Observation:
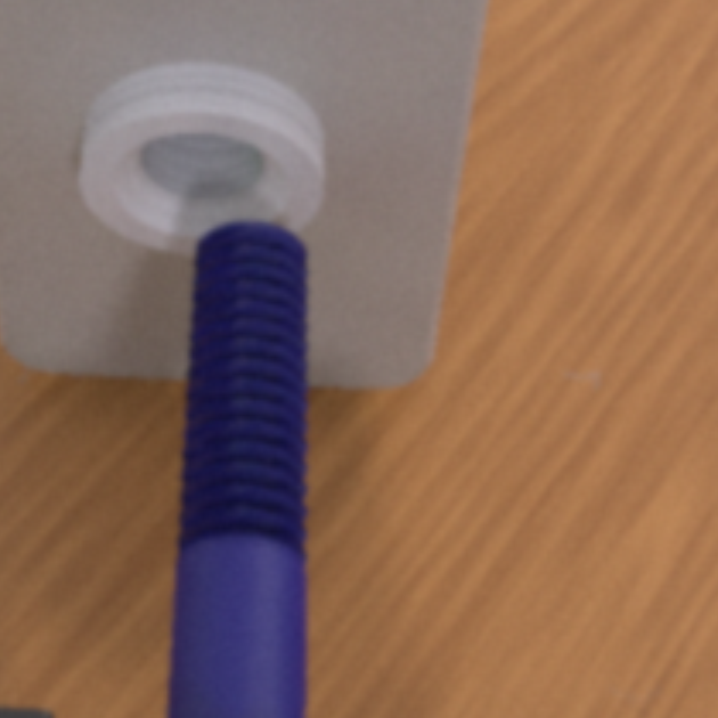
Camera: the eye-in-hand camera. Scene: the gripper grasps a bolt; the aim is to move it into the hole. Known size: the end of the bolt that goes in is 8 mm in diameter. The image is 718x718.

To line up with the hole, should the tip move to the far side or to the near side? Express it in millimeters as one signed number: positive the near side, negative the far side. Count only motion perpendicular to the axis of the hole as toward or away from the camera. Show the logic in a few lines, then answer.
Tip at (251, 250), hole at (200, 186)
Gap along the axis ≈ 4.8 mm
Pushed straight in, it lands at (253, 187)
Its miss has a component of 2.4 px to the near side
Scale that way ≈ 8.28 px/mm
Offset = 2.4 / 8.28 = 0.3 mm
Final answer: -0.3

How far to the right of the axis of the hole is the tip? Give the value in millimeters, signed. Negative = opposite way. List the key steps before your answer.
Tip at (251, 250), hole at (200, 186)
Gap along the axis ≈ 4.8 mm
Pushed straight in, it lands at (253, 187)
Its miss has a component of 52.5 px right
Scale that way ≈ 14.17 px/mm
Offset = 52.5 / 14.17 = 3.7 mm
Final answer: +3.7

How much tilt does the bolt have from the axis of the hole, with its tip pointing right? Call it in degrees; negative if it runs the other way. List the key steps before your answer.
Tip at (251, 250)
20 mm back along its center line: (241, 562)
If it were straight, that would be at (241, 562)
The difference has a component of 0.0 px right
At about 17.01 px/mm, that's 0.0 / 17.01 = 0.0 mm
Its rear end leans asin(0.0 / 20) = 0° that way
Final answer: 0

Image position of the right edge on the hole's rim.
(262, 190)

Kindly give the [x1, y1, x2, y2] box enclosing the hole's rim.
[139, 149, 262, 222]

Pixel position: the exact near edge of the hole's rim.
(201, 149)
